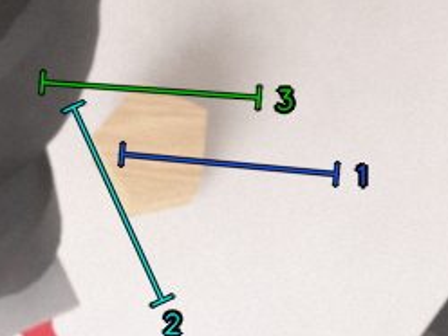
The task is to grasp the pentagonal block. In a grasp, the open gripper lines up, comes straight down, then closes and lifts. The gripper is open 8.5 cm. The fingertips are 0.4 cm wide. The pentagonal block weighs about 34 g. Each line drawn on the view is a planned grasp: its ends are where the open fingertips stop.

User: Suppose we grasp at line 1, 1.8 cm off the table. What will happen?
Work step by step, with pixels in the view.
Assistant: Open fingertips: (121, 154) and (336, 174)
Way in: a finger hits the pentagonal block at (121, 129).
Answer: A finger hits the pentagonal block on the way in.
